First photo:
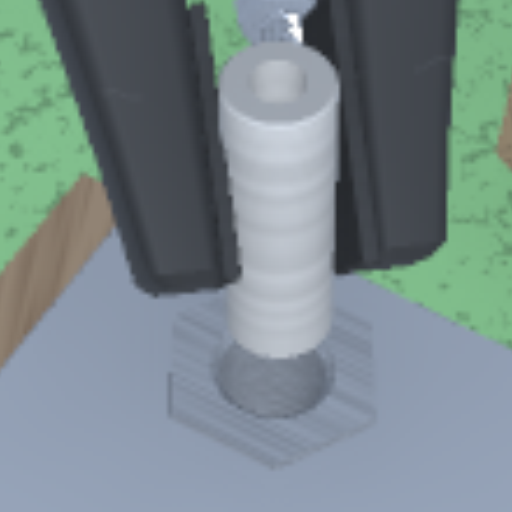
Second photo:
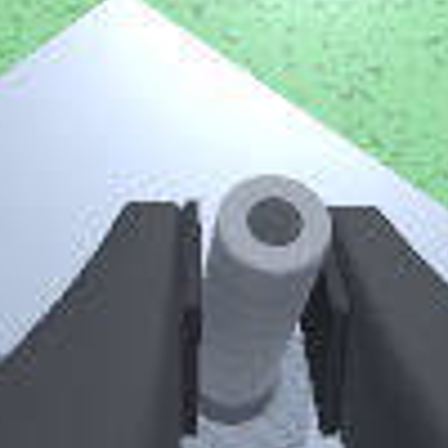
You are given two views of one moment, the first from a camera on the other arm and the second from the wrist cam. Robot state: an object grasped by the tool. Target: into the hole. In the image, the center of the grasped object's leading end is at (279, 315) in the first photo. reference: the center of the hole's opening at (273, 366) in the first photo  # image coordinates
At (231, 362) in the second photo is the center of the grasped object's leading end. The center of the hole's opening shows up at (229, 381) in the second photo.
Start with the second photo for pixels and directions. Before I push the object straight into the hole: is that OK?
Not yet. Tilt the object's top 4° left, pivoting on its tip. Move the object 0.9 mm away from the camera. Then push it straight in.
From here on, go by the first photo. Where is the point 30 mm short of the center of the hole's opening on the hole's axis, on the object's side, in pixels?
(299, 141)
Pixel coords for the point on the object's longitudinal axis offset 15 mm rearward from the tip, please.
(278, 200)
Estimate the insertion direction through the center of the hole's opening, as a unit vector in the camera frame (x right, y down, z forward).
[-0.09, 0.53, 0.84]
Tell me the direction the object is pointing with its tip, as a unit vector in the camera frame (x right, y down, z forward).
[-0.02, 0.55, 0.83]
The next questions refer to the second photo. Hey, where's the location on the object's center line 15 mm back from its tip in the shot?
(251, 297)
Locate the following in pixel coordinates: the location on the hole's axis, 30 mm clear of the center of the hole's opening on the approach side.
(249, 233)
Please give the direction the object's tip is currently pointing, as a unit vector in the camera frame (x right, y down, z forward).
[-0.08, 0.70, 0.71]
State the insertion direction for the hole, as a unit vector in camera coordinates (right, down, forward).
[-0.02, 0.73, 0.69]
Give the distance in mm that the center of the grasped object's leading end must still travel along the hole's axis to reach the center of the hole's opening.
6.4 mm
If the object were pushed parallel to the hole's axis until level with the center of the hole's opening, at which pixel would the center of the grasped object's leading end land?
(227, 388)
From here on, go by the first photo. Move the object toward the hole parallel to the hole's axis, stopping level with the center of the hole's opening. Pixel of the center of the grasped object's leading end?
(274, 358)
